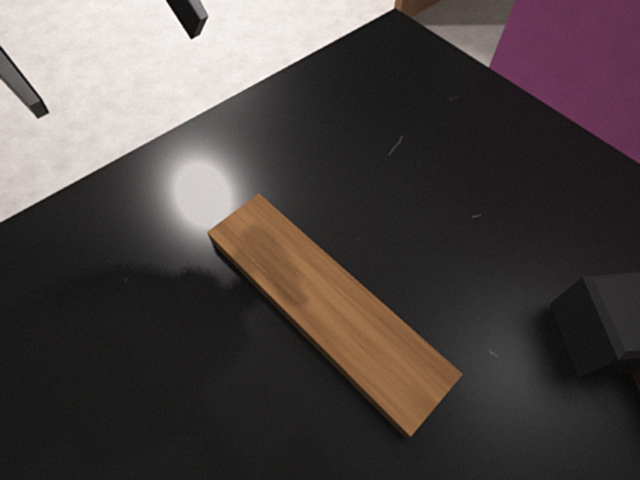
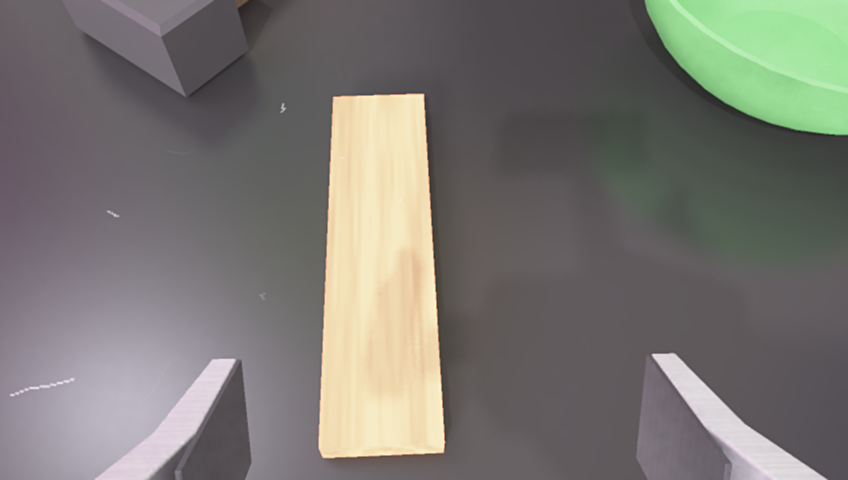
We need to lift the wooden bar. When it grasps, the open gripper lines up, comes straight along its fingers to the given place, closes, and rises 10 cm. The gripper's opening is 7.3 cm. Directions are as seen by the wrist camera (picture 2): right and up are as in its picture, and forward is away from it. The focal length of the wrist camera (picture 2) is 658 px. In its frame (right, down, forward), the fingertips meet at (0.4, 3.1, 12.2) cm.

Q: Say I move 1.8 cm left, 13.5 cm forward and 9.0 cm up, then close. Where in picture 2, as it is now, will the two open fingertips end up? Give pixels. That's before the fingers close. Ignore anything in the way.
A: (293, 89) and (480, 88)

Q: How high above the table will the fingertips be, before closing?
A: 5.5 cm

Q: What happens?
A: The fingers miss it, and close on air.
